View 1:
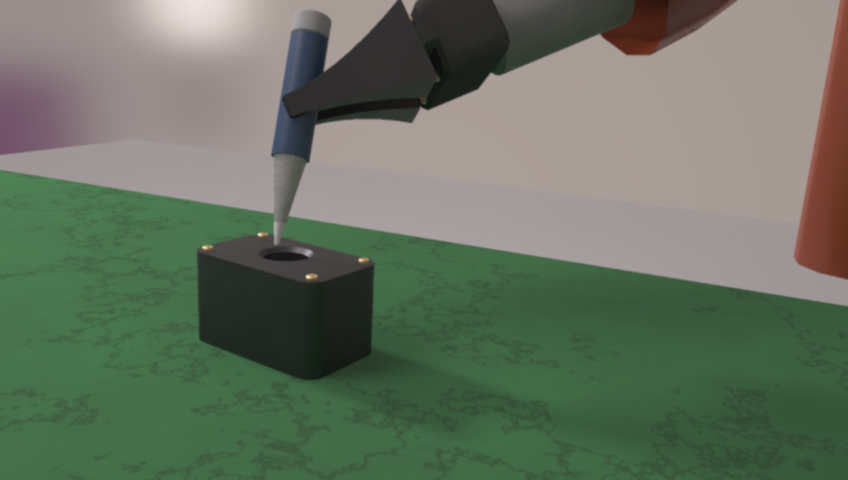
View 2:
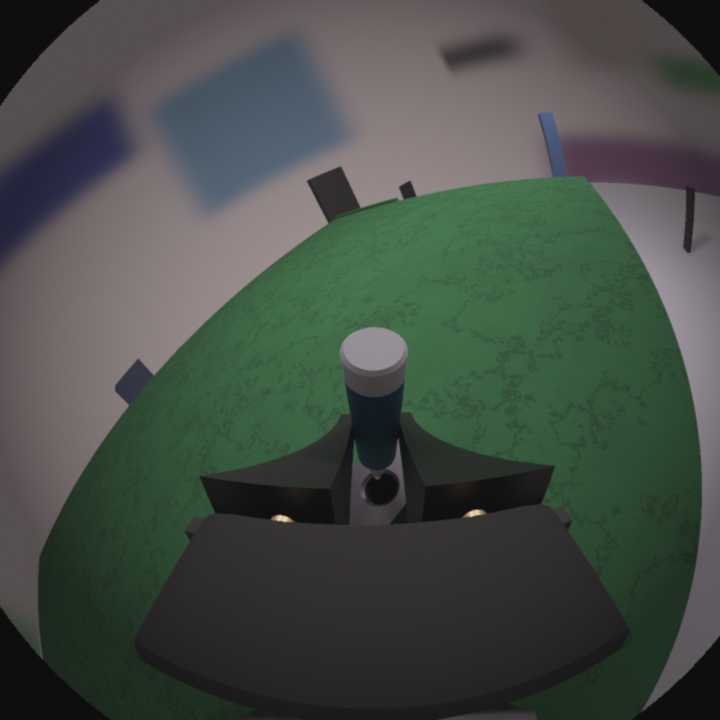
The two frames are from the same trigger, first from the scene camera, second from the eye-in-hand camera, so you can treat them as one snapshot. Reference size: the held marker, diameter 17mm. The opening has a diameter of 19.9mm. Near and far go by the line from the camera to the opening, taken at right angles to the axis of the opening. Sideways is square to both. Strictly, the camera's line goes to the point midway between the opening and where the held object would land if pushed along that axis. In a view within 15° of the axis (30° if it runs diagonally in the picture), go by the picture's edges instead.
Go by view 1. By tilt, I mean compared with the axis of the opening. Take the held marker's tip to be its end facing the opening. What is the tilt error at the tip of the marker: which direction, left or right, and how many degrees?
Left, 9°

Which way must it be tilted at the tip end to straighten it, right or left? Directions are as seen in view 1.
right

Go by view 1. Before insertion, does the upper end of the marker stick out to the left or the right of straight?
right

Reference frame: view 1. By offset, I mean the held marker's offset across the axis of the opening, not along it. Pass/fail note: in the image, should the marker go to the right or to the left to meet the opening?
To the right

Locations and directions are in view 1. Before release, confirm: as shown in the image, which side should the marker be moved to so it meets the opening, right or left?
Right

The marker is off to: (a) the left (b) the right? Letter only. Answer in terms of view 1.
a

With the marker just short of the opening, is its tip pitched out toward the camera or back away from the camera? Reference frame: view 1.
Out toward the camera
